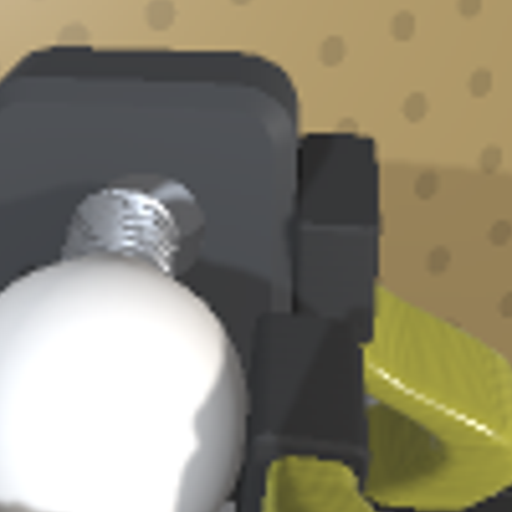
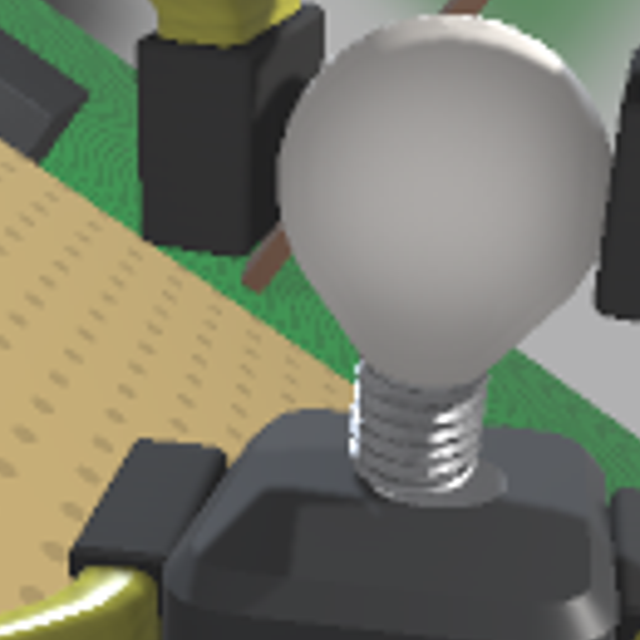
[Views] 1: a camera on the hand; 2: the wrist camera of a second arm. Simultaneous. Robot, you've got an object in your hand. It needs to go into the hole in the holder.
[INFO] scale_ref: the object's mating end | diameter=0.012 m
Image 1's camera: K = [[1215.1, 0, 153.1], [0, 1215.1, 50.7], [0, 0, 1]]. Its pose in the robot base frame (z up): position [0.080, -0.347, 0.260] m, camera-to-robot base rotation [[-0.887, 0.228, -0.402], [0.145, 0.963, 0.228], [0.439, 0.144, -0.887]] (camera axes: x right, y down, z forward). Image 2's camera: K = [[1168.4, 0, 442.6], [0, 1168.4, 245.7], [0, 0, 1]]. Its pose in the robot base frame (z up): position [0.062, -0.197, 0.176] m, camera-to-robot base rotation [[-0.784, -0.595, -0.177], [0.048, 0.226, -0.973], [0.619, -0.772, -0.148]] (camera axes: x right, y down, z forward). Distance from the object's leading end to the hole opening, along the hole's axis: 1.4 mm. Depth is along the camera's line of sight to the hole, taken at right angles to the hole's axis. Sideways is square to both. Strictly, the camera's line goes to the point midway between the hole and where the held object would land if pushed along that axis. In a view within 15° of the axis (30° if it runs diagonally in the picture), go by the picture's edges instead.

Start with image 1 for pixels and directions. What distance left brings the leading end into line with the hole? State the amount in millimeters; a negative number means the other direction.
-2.3

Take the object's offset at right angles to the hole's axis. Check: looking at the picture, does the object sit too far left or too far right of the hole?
Too far left

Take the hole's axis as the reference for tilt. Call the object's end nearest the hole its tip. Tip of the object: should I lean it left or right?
Right.

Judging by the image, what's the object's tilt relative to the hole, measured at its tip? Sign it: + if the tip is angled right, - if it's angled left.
-8°

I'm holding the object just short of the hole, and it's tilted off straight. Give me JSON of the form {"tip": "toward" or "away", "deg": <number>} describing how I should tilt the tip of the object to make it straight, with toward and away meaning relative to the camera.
{"tip": "away", "deg": 11}

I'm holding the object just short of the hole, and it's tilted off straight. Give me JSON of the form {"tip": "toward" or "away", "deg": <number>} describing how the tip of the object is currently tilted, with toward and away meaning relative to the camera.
{"tip": "toward", "deg": 11}
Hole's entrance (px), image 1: [146, 228]
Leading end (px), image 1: [123, 230]
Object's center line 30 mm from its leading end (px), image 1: [93, 430]
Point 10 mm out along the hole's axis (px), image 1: [132, 266]
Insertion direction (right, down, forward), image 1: [0.14, -0.25, 0.96]
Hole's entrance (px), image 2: [436, 476]
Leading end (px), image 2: [412, 459]
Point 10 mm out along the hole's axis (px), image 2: [443, 374]
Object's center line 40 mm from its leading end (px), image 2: [463, 40]
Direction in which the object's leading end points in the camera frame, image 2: [-0.11, 0.89, 0.44]
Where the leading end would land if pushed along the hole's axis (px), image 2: [411, 473]
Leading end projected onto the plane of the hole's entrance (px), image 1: [125, 225]
